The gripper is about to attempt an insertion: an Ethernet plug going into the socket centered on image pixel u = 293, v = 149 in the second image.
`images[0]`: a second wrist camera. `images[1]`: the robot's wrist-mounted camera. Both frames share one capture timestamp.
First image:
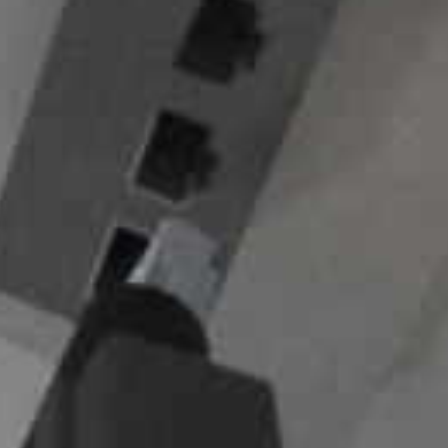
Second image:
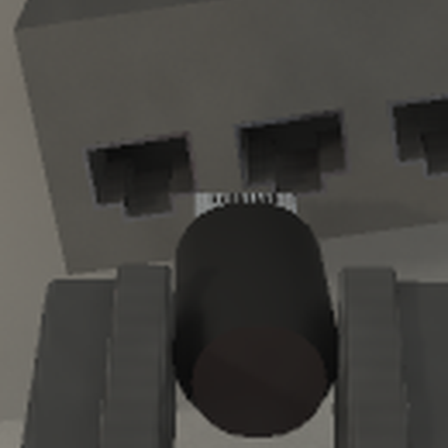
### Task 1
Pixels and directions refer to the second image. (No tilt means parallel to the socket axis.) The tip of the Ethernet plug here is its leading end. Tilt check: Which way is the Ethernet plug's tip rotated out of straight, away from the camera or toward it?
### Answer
The tip is rotated 3.9° away from the camera.
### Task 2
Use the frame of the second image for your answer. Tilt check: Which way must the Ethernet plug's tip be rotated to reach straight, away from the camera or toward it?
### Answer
The tip must be rotated 3.9° toward the camera.
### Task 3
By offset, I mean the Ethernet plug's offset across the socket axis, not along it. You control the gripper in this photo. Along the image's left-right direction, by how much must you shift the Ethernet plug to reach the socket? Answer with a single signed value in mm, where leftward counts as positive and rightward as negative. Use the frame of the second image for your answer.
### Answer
-6.1 mm
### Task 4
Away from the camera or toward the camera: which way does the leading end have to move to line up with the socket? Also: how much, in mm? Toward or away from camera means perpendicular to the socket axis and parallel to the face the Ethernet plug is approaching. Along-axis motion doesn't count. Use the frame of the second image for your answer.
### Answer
4.9 mm toward
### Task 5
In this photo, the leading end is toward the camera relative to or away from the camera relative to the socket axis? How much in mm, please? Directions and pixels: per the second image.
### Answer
4.9 mm away
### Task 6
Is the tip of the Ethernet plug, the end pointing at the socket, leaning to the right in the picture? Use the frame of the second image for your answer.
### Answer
No
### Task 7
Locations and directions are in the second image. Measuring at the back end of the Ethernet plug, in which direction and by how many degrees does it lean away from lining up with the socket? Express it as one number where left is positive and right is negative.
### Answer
-2.1°
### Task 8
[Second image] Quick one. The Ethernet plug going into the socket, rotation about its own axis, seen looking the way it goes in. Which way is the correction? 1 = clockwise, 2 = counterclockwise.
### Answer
2
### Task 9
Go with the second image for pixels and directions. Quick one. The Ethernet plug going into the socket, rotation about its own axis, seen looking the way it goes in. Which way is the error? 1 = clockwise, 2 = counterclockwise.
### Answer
1
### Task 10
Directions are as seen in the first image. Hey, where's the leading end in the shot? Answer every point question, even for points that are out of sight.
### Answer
(171, 261)
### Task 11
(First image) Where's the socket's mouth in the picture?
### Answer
(171, 157)
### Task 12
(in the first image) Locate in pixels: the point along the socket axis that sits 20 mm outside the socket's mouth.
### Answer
(141, 260)
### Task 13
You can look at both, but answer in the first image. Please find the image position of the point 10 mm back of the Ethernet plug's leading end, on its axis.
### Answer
(152, 315)
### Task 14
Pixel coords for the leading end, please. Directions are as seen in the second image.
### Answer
(243, 219)
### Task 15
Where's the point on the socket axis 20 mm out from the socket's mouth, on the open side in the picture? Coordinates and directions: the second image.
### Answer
(297, 211)
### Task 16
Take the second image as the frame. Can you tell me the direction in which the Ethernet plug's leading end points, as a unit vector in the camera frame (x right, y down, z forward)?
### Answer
[-0.05, -0.35, 0.93]
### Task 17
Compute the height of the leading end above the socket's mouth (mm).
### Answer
10.2
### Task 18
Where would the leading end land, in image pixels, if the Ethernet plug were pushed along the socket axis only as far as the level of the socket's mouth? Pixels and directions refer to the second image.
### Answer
(244, 187)
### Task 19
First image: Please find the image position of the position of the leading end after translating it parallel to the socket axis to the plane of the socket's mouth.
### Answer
(184, 209)
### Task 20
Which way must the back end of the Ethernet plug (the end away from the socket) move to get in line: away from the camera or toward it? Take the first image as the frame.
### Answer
Away from the camera
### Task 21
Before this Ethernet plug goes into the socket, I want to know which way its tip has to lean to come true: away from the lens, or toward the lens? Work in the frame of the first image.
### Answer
Toward the lens
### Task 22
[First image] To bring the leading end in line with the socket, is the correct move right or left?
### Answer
Left
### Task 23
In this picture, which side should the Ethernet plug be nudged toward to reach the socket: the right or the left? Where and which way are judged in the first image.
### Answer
It should be nudged toward the left.
